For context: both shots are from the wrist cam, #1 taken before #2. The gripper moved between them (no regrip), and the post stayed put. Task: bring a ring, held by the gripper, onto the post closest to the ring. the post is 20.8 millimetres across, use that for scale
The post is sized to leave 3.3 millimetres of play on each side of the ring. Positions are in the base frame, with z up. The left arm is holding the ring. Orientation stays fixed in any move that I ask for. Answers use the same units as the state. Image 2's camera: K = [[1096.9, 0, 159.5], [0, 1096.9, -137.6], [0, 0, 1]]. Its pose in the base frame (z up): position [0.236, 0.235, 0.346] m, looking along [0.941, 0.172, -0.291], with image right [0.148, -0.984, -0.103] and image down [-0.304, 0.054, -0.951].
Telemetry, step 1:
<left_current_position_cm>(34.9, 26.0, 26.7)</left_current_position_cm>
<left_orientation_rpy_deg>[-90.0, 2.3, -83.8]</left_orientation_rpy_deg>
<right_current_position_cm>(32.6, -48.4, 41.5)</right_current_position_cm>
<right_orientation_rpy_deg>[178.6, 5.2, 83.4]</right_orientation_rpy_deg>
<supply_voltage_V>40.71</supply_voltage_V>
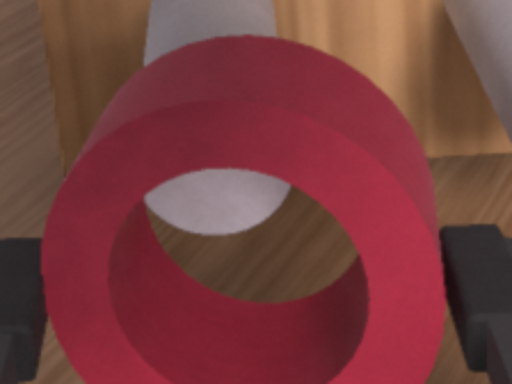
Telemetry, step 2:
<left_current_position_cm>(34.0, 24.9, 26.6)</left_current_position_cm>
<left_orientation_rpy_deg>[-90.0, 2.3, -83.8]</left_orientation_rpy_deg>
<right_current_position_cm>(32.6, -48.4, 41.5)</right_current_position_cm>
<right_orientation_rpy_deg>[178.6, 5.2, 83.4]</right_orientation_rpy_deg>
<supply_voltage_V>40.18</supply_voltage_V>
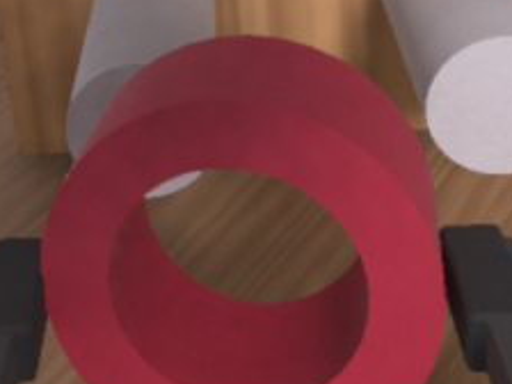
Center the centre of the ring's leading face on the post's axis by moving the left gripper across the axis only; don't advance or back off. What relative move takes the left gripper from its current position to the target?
(-0.2, 1.5, 0.0)

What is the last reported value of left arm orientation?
[-90.0, 2.3, -83.8]
